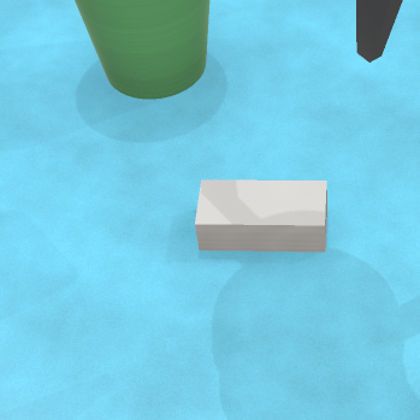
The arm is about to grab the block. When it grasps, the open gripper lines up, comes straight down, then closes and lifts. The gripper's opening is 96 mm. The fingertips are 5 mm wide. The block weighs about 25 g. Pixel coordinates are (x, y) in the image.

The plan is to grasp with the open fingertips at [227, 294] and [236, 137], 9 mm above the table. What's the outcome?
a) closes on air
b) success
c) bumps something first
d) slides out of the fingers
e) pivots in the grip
b
